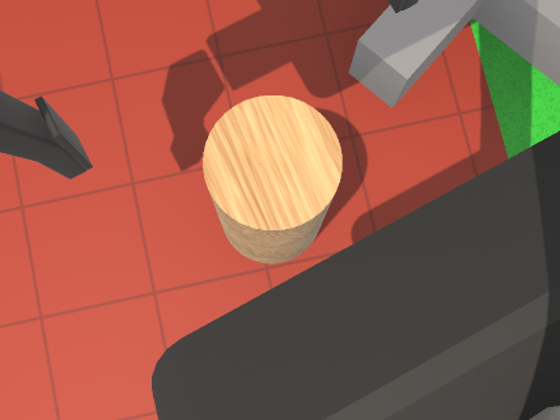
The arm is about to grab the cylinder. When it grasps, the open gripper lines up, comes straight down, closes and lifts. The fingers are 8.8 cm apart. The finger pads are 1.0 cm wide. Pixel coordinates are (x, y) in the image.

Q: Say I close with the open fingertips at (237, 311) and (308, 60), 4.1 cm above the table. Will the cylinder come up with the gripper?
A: Yes
